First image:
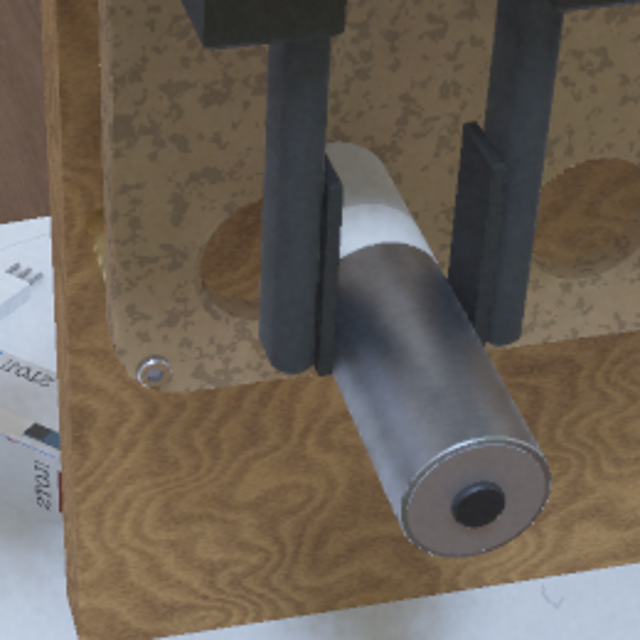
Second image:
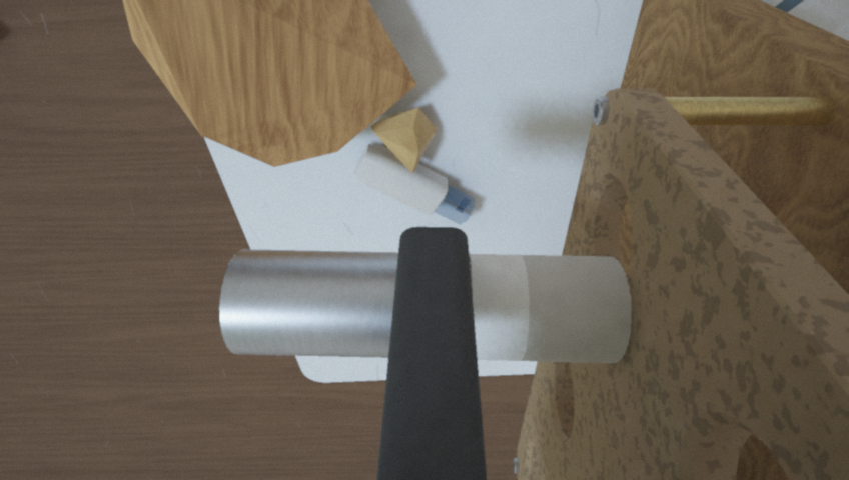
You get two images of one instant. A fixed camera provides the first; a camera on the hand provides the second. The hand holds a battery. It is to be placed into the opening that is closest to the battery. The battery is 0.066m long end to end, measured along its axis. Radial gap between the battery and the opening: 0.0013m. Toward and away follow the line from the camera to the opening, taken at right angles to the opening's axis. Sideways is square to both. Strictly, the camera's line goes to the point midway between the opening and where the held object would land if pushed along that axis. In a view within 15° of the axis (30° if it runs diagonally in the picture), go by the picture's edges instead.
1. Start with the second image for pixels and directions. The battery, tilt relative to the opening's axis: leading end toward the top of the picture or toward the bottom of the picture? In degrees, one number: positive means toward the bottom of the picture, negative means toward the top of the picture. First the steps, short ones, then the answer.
Leading end at (611, 309)
50 mm back along its center line: (325, 302)
If it were straight, that would be at (325, 307)
The difference has a component of 4.2 px toward the top of the picture
At about 5.73 px/mm, that's 4.2 / 5.73 = 0.7 mm
Its rear end leans asin(0.7 / 50) = 1° that way, so its leading end points toward the bottom of the picture
Final answer: 1

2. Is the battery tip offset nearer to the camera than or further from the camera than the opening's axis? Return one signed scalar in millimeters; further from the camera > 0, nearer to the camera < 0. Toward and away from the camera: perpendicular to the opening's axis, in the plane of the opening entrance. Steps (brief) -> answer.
The second image: leading end at (611, 309), opening at (605, 238)
The first image: leading end at (325, 197), opening at (274, 265)
Let g be the gap along the axis, d the offset away from the second image's camera, and s the offset downward in the second image
s ≈ 12.5 mm
In the second image it looks -1.1 mm out along the axis: 0.94 g + 0.34 d - 0.02 s = -1.1
In the first image it looks -5.6 mm out along the axis: 0.61 g + 0.74 d - 0.28 s = -5.6
Solving: g = 0.2 mm, d = -3.0 mm
Final answer: -3.0

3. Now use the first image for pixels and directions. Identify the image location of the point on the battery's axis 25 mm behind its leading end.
(376, 300)

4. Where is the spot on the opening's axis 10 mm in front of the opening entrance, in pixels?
(292, 305)

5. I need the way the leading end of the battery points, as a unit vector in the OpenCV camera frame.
[-0.20, -0.60, 0.77]

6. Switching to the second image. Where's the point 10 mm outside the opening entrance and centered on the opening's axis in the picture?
(550, 238)

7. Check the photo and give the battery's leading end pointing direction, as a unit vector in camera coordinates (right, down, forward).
[1.00, 0.02, -0.02]

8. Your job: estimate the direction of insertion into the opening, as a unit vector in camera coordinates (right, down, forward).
[1.00, 0.01, -0.02]

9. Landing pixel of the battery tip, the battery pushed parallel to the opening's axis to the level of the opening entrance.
(613, 309)

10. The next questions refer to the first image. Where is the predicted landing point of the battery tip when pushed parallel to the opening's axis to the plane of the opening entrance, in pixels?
(325, 196)
